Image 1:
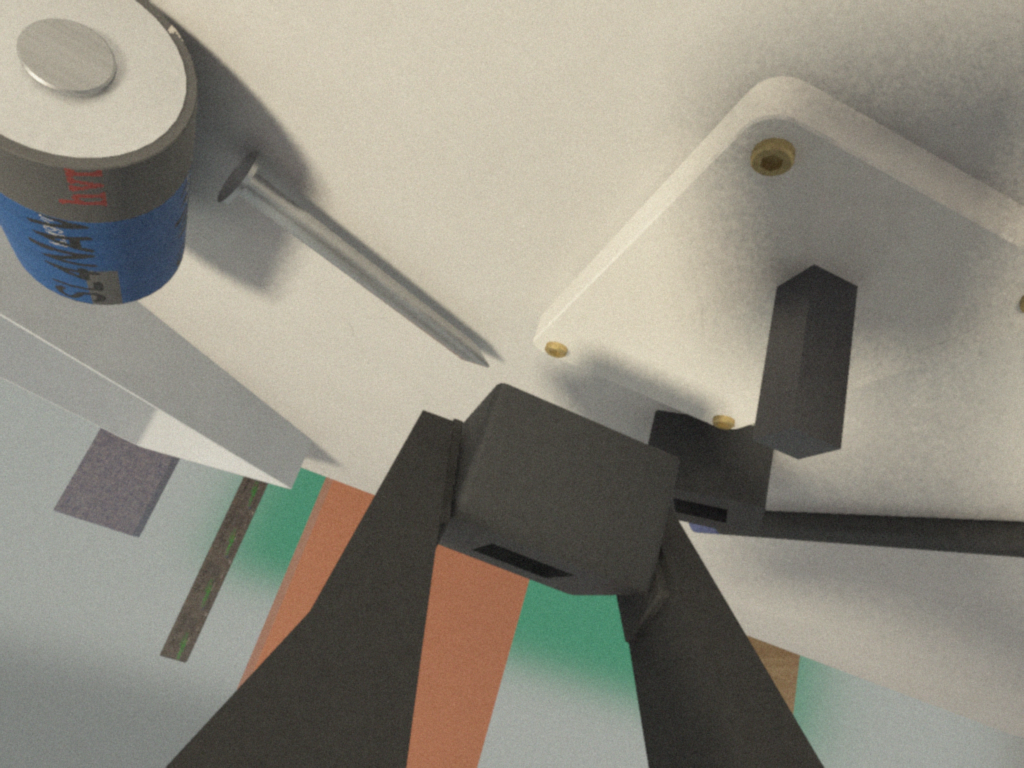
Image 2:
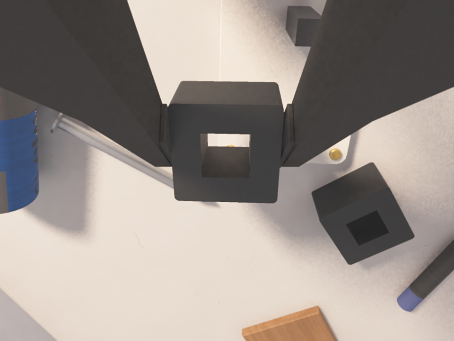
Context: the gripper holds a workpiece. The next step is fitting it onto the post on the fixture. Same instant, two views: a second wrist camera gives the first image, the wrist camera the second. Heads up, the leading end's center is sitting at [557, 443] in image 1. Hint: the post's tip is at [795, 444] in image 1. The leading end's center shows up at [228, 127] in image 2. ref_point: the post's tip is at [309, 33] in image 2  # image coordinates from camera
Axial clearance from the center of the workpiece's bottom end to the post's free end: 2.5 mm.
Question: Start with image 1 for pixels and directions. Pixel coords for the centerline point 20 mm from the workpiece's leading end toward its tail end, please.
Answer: [524, 551]
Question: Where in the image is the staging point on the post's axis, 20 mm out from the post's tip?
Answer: [776, 583]
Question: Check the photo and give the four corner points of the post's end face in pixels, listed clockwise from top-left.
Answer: [752, 439], [791, 427], [841, 449], [798, 459]
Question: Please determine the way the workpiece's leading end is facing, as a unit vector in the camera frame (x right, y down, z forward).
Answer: [0.31, -0.87, 0.39]
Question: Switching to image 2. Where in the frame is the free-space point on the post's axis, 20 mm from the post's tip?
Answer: [322, 48]
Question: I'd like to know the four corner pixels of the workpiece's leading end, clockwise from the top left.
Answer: [178, 80], [279, 81], [273, 169], [184, 167]
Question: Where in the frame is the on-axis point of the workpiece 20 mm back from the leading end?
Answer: [225, 153]
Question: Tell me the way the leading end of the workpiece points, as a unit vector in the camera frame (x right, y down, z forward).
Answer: [0.05, -0.49, 0.87]
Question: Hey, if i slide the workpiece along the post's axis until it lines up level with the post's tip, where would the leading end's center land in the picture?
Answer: [228, 124]
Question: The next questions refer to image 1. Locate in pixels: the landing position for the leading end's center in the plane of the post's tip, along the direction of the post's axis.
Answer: [561, 430]
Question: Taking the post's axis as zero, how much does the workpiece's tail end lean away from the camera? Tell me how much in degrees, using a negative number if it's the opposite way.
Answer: -1
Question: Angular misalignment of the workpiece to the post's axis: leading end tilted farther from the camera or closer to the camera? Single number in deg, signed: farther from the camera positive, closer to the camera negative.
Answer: 1
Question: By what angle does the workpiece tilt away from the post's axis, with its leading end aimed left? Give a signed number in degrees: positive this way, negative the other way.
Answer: -1
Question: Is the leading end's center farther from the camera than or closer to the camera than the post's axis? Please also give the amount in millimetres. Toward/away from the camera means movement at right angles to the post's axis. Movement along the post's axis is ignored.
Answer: Farther, 17 mm
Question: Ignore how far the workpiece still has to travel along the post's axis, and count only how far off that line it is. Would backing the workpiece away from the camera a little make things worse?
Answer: Yes
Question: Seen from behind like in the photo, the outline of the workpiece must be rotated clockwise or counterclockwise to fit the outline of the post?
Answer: clockwise
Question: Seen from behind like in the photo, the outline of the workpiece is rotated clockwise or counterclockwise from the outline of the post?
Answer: counterclockwise
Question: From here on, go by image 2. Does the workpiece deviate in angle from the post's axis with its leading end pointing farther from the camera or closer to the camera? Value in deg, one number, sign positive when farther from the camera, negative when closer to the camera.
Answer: 1
